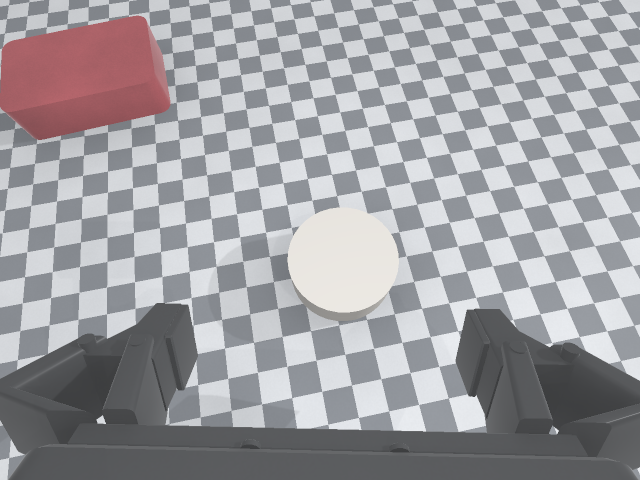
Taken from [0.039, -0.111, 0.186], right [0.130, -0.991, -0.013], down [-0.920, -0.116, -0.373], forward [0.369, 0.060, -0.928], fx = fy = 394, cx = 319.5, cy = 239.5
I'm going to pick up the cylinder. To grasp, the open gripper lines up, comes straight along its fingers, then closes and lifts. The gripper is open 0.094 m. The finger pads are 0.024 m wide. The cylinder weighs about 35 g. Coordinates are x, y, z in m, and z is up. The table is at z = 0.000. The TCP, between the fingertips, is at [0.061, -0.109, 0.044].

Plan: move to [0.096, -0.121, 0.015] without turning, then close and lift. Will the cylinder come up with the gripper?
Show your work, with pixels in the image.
Open fingertips: [260, 266] and [467, 270]
Their height above the table: 0.015 m
Way in: clear.
The fingers overlap it by 0.020 m from their tips.
Width at the pads: 0.048 m
Once gripped, the pads press on it head-on.
Weight: about 35 g
Center of mass: [342, 264]
The pads can hold that.
Answer: Yes.

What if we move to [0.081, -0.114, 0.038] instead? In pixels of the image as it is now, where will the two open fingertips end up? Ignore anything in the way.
[224, 280] and [468, 284]

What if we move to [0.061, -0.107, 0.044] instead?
[189, 330] and [455, 335]

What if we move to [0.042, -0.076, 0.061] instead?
[57, 368] and [367, 375]

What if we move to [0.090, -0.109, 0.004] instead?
[235, 282] and [433, 285]

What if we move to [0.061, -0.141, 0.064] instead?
[277, 334] and [590, 340]
